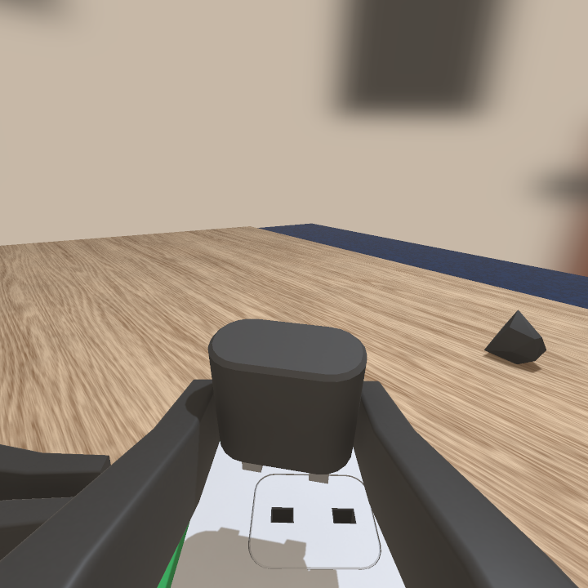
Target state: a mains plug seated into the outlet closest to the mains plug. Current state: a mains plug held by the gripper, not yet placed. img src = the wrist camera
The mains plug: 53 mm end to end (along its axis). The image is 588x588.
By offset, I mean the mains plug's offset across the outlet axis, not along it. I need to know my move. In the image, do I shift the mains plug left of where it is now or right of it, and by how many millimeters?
Right of it, 10.4 mm
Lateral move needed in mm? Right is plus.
10.4 mm
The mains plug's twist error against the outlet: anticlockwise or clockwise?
The twist error is clockwise.
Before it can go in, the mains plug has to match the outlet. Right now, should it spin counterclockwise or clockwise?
counterclockwise
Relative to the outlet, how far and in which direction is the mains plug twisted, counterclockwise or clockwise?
It's twisted 10° clockwise.
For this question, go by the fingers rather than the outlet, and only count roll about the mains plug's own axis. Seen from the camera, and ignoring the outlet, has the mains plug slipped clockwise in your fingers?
Yes
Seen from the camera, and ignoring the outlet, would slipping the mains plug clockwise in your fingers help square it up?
No
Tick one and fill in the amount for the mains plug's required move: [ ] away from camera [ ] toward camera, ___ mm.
Away from camera, 2.2 mm
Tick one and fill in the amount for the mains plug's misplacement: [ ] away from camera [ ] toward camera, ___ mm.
Toward camera, 2.2 mm
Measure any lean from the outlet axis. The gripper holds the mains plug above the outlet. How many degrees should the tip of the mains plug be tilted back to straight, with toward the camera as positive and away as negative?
+10°
